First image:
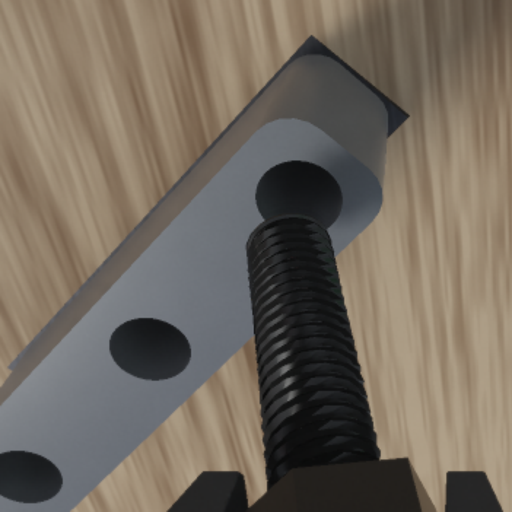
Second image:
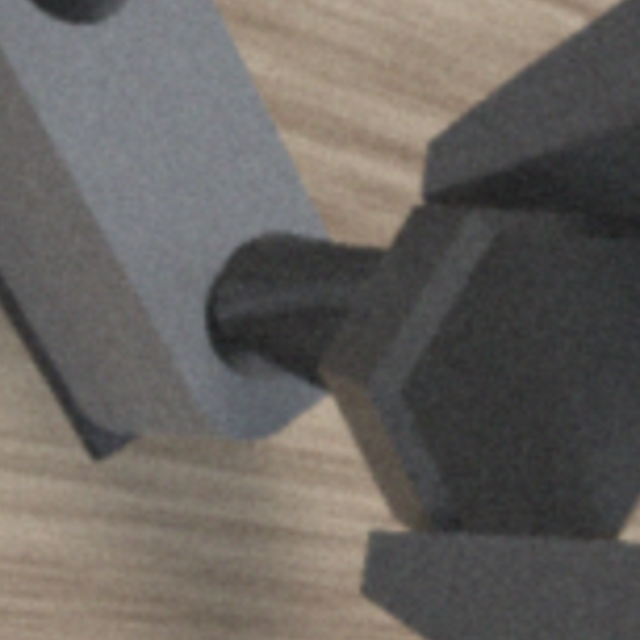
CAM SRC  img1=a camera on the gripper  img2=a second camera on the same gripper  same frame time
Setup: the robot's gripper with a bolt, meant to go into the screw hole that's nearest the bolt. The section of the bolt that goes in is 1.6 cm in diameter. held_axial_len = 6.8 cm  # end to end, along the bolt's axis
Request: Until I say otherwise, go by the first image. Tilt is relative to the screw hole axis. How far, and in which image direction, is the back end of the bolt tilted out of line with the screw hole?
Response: 16° to the right
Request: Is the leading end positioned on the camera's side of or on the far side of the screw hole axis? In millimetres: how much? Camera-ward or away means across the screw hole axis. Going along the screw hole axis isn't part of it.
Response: Far side, 4.4 mm
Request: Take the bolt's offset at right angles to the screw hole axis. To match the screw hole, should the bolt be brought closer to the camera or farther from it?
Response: Closer
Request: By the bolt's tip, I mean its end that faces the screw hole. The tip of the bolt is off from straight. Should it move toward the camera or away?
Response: away
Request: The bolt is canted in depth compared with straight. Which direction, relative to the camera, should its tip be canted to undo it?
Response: Away from the camera
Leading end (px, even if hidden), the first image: [288, 243]
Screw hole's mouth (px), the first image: [299, 199]
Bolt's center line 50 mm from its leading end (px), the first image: [326, 479]
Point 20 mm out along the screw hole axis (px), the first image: [283, 253]
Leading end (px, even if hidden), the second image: [273, 295]
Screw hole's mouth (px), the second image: [261, 317]
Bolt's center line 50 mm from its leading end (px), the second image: [450, 354]
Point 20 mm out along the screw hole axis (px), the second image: [347, 308]
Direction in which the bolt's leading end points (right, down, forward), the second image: [-0.31, -0.20, 0.93]
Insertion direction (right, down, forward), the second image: [-0.53, -0.02, 0.85]
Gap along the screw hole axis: 9.5 mm
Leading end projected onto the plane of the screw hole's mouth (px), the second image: [235, 300]
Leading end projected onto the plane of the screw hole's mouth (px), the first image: [295, 218]
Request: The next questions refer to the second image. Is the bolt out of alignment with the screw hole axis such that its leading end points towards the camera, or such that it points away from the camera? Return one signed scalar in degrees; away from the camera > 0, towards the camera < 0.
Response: 14
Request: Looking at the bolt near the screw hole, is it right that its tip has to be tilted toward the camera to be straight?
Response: Yes
